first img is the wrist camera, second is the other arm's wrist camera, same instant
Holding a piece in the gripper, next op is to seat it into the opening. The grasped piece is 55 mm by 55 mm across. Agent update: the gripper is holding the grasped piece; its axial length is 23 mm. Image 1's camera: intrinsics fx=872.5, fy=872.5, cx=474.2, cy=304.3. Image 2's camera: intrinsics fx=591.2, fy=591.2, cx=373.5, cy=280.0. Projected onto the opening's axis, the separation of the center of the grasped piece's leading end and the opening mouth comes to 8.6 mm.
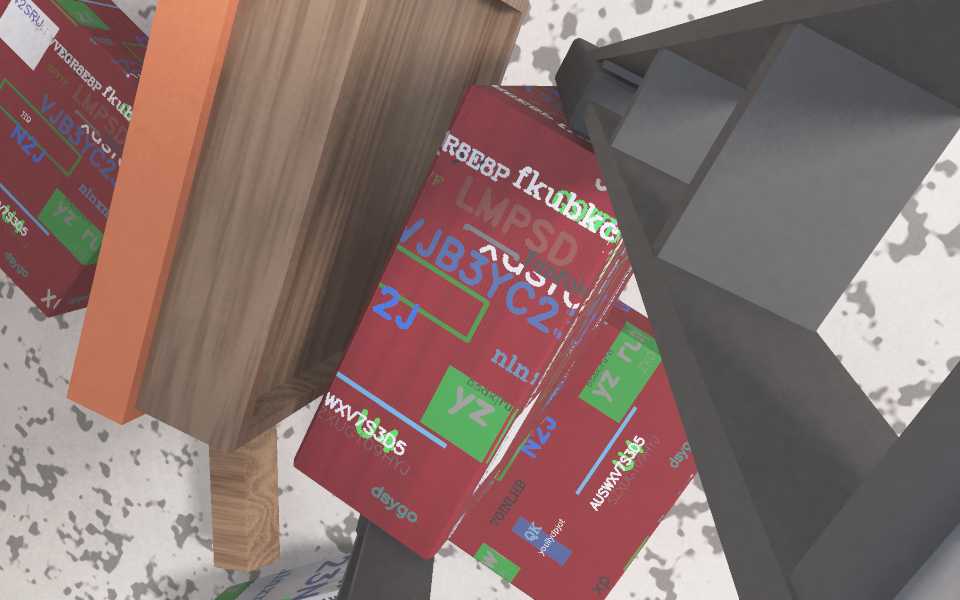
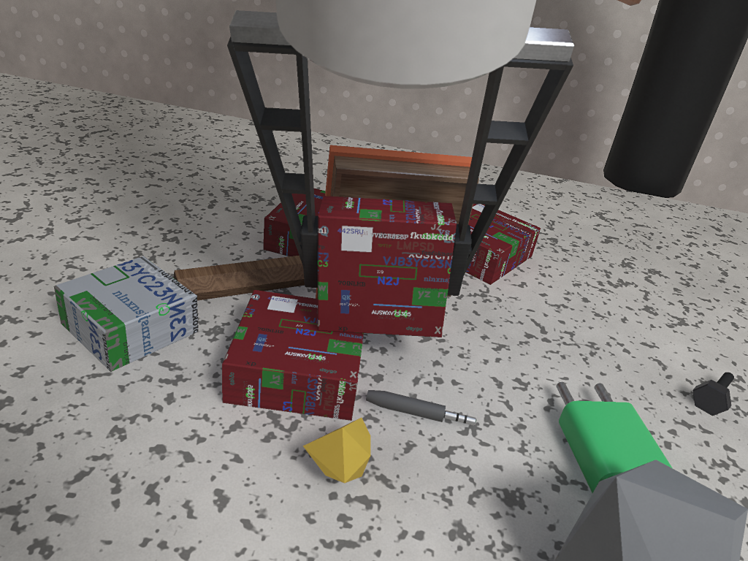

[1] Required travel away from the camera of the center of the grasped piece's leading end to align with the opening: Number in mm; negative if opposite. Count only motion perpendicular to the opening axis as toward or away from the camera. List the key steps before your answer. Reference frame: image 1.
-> Image 1: leading end at (455, 252), opening at (406, 188)
Image 2: leading end at (383, 256), opening at (398, 237)
Let g be the gap along the axis, d the offset away from image 1's camera, and s the offset downward in image 1
s ≈ 5.9 mm
In image 1 it looks 10.2 mm out along the axis: 0.95 g + 0.31 d - 0.01 s = 10.2
In image 2 it looks -8.6 mm across the axis (right is positive): -0.58 d - 0.81 s = -8.6
Solving: g = 8.6 mm, d = 6.6 mm
Answer: -6.6
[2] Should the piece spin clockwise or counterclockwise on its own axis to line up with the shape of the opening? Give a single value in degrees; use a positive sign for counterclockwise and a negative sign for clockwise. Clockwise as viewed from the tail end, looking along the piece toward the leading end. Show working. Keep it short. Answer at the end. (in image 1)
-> Across its leading end, its midline runs from (384, 394) to (537, 87)
Matched to the opening, that would run from (378, 398) to (541, 88)
So it's rolled about 4° counterclockwise
Answer: -4
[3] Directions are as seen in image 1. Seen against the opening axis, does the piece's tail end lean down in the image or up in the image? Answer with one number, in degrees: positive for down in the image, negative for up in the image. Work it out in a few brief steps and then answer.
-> Leading end at (455, 252)
20 mm back along its center line: (569, 323)
If it were straight, that would be at (579, 304)
The difference has a component of 21.2 px down in the image
At about 6.91 px/mm, that's 21.2 / 6.91 = 3.1 mm
Its tail end leans asin(3.1 / 20) = 9° that way, so its leading end points up in the image
Answer: 9
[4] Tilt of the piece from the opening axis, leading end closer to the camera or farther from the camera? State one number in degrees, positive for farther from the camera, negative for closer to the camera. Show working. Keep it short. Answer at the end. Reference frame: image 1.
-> If it were straight, the piece would be seen about 77° from end-on
It's seen about 76° from end-on
Its tail end leans 77 - 76 = 1° closer to the camera, so its leading end points farther from the camera
Answer: 1
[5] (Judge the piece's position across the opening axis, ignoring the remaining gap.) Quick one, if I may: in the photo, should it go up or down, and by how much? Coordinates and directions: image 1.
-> Up, 5.9 mm
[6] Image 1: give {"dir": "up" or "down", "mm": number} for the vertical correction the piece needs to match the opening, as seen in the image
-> {"dir": "up", "mm": 5.9}
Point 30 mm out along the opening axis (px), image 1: (601, 267)
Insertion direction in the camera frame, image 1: [-0.90, -0.39, 0.19]
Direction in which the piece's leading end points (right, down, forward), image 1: [-0.83, -0.52, 0.19]
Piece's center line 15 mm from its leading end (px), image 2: (383, 271)
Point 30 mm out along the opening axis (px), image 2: (408, 272)
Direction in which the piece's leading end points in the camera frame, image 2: [0.03, -0.49, 0.87]
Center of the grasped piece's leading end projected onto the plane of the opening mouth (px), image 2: (381, 246)
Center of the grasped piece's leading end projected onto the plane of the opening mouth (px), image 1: (403, 231)
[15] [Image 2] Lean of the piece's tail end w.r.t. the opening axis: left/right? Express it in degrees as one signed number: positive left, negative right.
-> 7
